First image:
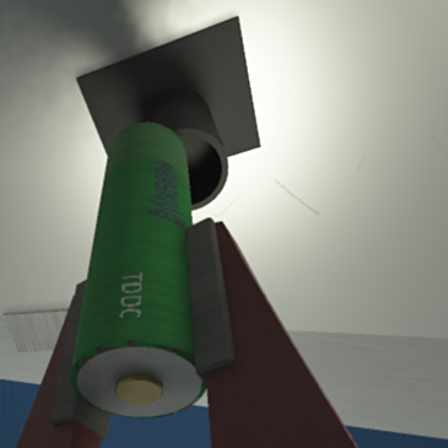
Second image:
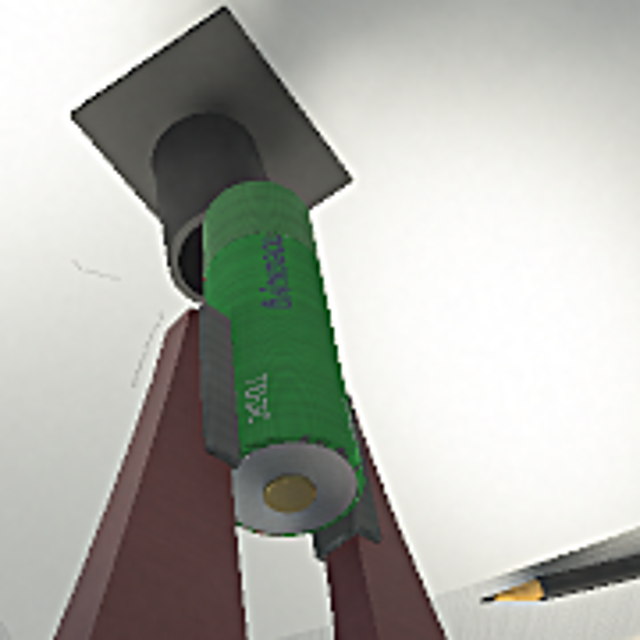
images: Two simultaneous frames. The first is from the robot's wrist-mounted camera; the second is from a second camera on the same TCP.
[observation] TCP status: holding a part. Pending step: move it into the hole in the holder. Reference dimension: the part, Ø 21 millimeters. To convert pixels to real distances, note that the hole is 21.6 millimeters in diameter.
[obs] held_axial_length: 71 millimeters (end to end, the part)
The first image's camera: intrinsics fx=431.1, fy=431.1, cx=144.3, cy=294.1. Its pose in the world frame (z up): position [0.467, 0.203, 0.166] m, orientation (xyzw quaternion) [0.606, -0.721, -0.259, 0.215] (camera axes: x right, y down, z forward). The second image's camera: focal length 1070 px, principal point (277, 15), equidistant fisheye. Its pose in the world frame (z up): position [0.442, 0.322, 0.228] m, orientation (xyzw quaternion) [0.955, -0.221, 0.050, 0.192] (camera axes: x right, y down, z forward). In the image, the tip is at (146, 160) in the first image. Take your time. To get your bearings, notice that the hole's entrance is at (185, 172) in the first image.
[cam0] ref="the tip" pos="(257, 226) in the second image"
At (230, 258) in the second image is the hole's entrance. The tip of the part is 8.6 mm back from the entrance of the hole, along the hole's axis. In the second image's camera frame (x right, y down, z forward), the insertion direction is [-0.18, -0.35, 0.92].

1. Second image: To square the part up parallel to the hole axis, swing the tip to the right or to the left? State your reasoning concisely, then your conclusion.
Tip at (257, 226)
50 mm back along its center line: (277, 398)
If it were straight, that would be at (310, 393)
The difference has a component of 33.0 px to the left
At about 6.51 px/mm, that's 33.0 / 6.51 = 5.1 mm
Its back end leans asin(5.1 / 50) = 6° that way, so its tip points to the right
=> Left

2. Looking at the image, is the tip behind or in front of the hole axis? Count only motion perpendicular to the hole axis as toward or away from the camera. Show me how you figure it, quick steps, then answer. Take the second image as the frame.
The second image: tip at (257, 226), hole at (230, 258)
The first image: tip at (146, 160), hole at (185, 172)
Let g be the gap along the axis, d the offset away from the second image's camera, and s the offset to the right in the second image
s ≈ 6.9 mm
In the second image it looks -4.7 mm out along the axis: 0.56 g + 0.83 d - 0.02 s = -4.7
In the first image it looks -9.4 mm across the axis (right is positive): 0.97 d + 0.24 s = -9.4
Solving: g = 8.7 mm, d = -11.4 mm
=> In front

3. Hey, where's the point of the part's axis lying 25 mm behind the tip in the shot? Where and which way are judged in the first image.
(145, 214)

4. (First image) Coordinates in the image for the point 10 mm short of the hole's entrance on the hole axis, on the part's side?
(187, 188)

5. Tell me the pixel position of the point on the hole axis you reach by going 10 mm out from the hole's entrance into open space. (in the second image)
(237, 286)

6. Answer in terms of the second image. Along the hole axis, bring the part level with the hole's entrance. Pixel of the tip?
(250, 204)

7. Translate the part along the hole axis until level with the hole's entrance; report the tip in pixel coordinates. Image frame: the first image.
(146, 148)
